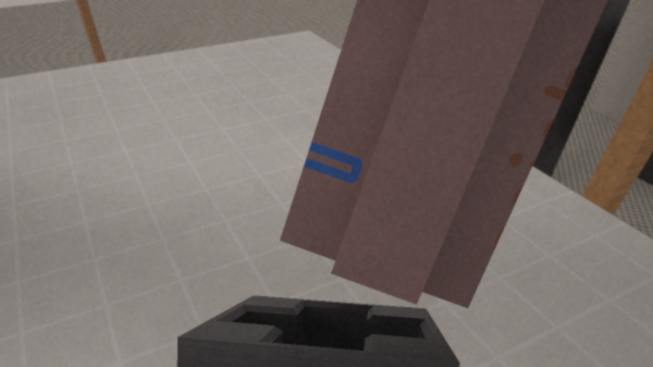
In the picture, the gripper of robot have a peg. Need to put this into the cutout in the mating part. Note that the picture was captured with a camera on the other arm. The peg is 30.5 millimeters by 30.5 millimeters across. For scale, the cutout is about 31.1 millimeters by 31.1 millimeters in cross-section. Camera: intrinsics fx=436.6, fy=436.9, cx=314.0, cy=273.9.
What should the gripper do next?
Swing the peg's tail end 16° left and 7° farther from the camera, pivoting on its tip. Roll it 2° clockwise, as seen from its tail end. Move the peg 7 mm left and 2 mm closer to the camera. Then guide it straight in.

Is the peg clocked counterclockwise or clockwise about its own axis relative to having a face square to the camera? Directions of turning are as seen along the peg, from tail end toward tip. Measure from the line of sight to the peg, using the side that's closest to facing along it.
Counterclockwise

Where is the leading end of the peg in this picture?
(372, 266)

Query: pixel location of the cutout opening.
(328, 319)

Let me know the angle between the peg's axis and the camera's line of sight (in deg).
80°

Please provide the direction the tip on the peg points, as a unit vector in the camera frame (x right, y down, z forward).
[-0.32, 0.92, 0.24]

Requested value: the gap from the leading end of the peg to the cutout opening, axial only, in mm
9 mm

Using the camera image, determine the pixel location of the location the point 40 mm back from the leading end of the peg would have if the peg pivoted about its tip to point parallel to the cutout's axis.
(389, 11)

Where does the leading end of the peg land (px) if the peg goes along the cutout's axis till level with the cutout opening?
(368, 320)
